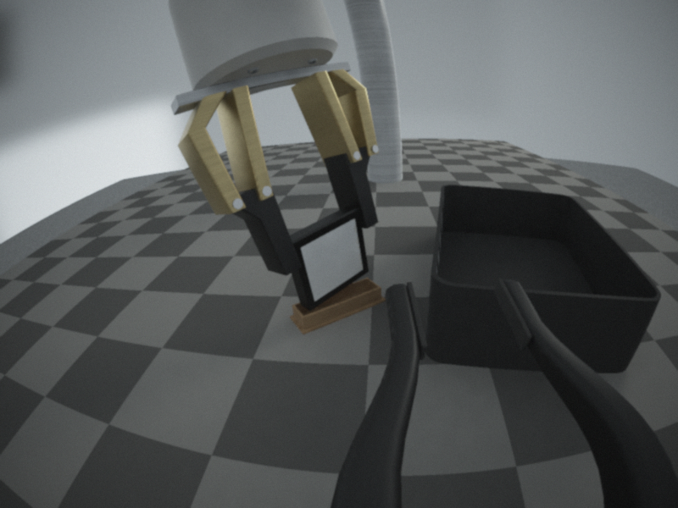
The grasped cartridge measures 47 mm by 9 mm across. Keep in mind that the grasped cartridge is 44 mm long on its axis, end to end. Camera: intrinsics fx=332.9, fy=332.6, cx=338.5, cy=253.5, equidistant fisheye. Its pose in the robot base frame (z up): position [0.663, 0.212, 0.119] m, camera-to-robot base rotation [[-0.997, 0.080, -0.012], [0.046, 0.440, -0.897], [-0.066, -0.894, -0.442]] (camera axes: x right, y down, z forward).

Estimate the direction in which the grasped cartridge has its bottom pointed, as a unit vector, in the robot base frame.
[-0.11, -0.05, -0.99]
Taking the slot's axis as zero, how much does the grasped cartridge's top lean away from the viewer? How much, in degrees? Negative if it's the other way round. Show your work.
Bottom at [336, 289]
30 mm back along its center line: [326, 244]
If it were straight, that would be at [332, 243]
The difference has a component of 1.1 px toward the viewer
At about 0.75 px/mm, that's 1.1 / 0.75 = 1.5 mm
Its top leans asin(1.5 / 30) = 3° that way, so its bottom points away from the viewer
So: -3
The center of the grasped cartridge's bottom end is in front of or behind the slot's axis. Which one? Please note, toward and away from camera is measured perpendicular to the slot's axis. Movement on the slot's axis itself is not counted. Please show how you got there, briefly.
Bottom at [336, 289], slot at [337, 296]
Gap along the axis ≈ 3.3 mm
Pushed straight in, it lands at [336, 293]
Its miss has a component of 2.5 px away from the viewer
Scale that way ≈ 0.92 px/mm
Offset = 2.5 / 0.92 = 2.7 mm
So: Behind
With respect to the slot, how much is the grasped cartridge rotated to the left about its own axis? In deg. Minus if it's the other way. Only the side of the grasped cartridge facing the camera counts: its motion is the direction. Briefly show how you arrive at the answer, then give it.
Across its bottom, its midline runs from [306, 308] to [362, 271]
Matched to the slot, that would run from [302, 305] to [367, 273]
So it's rolled about 12° to the right
So: -12
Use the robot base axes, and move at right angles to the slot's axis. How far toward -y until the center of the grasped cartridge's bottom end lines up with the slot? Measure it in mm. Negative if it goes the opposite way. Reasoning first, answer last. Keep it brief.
Move to the right ≈ 0.4 mm, along [-1.00, 0.00, 0.00]
Move away from the viewer ≈ -2.7 mm, along [0.00, -1.00, 0.00]
y: 0.4 × 0.0 + -2.7 × -1.0 = 2.7 mm
So: -2.7
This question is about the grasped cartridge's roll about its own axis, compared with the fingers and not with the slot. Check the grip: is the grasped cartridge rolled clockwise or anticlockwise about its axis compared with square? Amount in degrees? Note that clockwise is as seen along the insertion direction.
0°
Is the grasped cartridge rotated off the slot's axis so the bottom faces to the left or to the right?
Right
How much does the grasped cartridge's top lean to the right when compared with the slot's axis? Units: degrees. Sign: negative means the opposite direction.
-6
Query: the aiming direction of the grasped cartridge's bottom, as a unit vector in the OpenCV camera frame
[0.17, 0.86, 0.48]
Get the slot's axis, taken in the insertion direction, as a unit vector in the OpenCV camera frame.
[0.07, 0.89, 0.44]
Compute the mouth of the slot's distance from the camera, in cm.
19.7 cm
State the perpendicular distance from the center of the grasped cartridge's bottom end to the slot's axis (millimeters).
2.7 mm
